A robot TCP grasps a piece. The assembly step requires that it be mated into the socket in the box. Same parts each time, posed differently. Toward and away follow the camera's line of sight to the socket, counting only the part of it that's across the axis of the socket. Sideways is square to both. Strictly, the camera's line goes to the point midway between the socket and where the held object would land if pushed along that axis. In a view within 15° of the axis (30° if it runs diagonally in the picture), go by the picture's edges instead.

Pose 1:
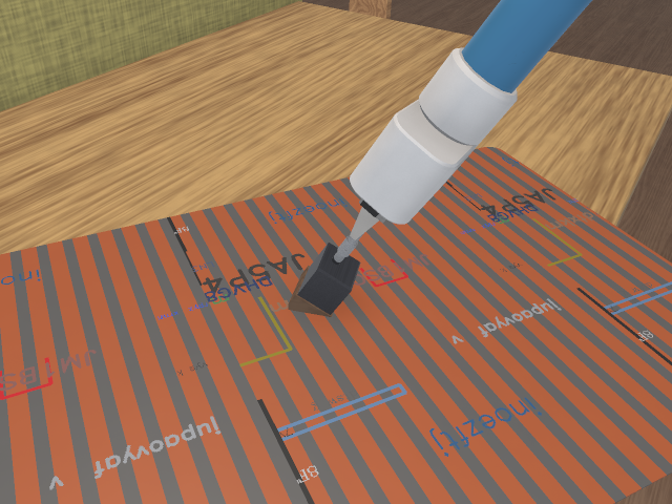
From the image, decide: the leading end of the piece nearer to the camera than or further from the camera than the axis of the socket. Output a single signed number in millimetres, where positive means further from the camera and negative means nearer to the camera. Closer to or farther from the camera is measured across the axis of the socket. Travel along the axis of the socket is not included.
0.0
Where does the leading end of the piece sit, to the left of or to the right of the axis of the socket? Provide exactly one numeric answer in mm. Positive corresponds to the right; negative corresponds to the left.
0.0
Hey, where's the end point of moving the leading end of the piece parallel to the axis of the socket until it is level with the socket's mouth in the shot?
x=335, y=261

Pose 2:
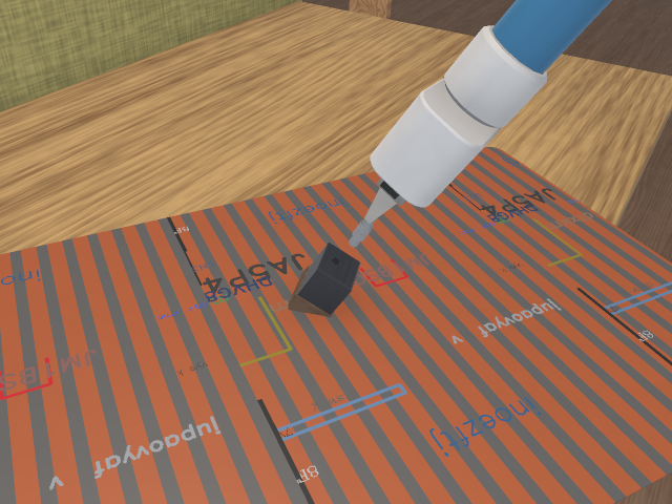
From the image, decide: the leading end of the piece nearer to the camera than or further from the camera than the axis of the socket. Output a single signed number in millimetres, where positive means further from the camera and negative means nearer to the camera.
-0.1
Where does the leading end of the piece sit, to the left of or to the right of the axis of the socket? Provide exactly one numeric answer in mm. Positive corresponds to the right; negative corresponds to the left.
1.9
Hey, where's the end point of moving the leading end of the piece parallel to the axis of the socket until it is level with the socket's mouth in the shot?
x=337, y=262

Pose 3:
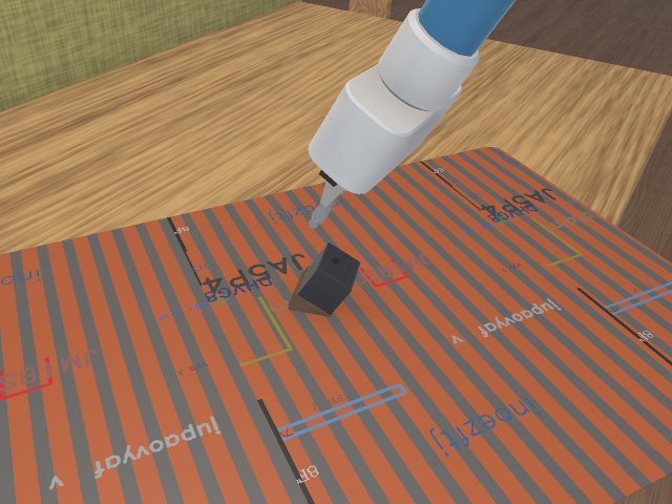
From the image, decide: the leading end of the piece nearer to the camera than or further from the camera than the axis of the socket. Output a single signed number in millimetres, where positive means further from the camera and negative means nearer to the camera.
4.5
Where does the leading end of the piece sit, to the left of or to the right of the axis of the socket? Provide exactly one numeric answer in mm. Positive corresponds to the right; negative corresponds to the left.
-32.8
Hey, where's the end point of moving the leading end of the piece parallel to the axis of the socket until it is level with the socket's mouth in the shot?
x=306, y=233

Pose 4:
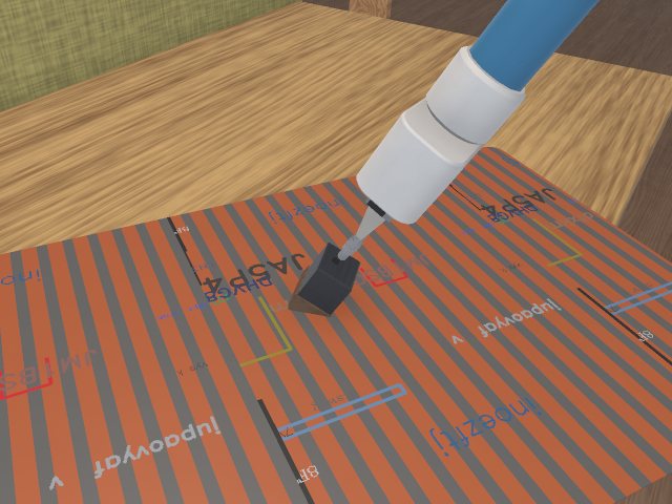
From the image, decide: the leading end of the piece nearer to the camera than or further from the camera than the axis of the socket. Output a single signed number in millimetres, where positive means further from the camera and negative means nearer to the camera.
-0.2
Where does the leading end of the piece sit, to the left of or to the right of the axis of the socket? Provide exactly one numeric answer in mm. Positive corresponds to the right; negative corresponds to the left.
1.4
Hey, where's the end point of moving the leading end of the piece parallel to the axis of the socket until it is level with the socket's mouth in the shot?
x=337, y=262

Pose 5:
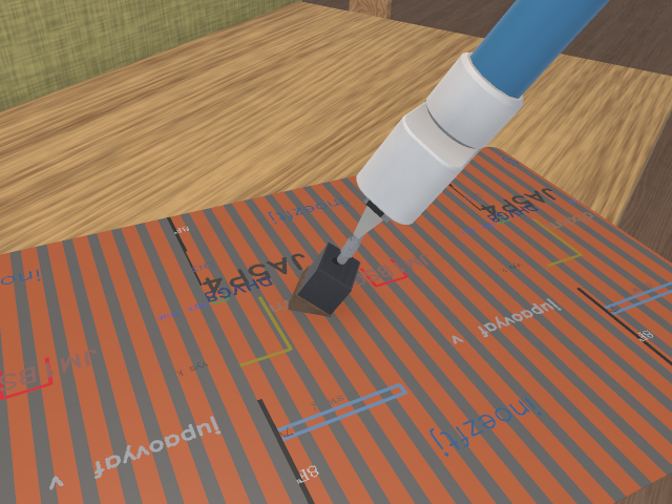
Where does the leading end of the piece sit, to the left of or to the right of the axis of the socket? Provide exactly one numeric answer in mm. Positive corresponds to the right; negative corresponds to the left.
3.2
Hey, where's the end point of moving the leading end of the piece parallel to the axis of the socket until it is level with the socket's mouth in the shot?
x=339, y=262

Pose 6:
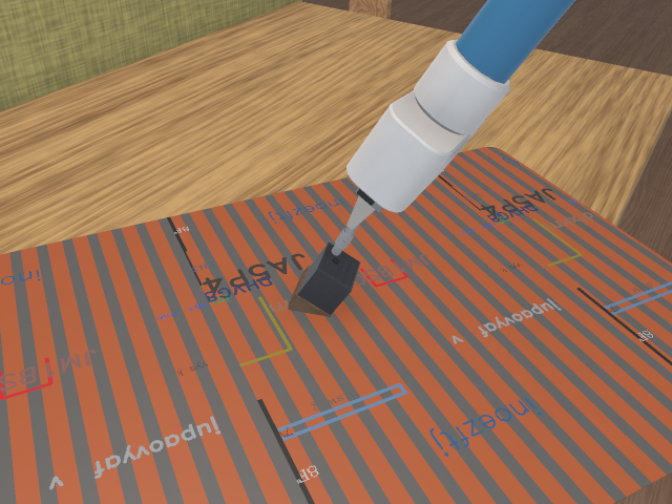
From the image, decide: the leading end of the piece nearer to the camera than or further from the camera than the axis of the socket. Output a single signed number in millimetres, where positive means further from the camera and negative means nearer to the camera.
6.0
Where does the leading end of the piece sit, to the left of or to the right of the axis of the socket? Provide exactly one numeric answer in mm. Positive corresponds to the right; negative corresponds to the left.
-4.7
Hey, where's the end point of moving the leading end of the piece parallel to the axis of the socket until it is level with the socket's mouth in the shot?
x=334, y=253

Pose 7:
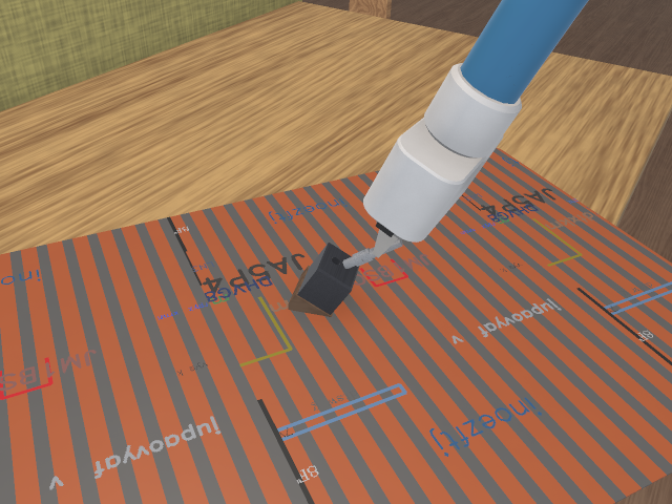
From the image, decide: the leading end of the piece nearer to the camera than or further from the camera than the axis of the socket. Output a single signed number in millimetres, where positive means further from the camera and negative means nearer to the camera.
-1.9
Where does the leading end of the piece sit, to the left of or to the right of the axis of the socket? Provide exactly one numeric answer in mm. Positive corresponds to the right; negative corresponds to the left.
7.5
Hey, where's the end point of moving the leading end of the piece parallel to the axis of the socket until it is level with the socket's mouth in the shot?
x=342, y=267

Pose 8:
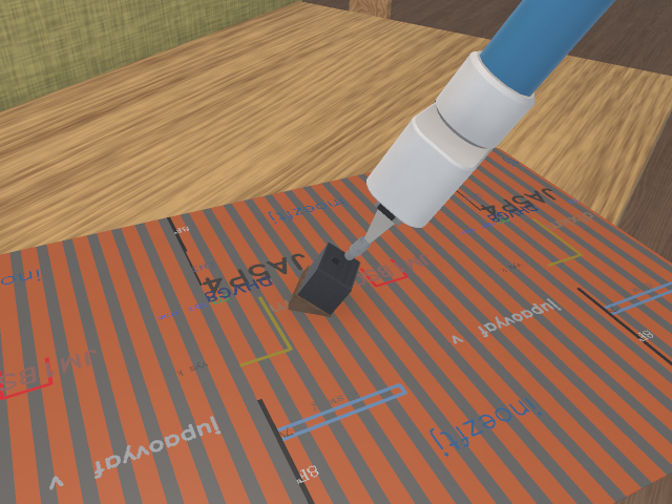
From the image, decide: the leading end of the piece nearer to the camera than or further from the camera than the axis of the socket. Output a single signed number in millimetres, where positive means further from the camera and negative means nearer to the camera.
5.1
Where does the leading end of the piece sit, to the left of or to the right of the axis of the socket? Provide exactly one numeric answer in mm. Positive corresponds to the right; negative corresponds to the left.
5.4
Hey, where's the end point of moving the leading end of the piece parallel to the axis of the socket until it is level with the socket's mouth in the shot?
x=343, y=262
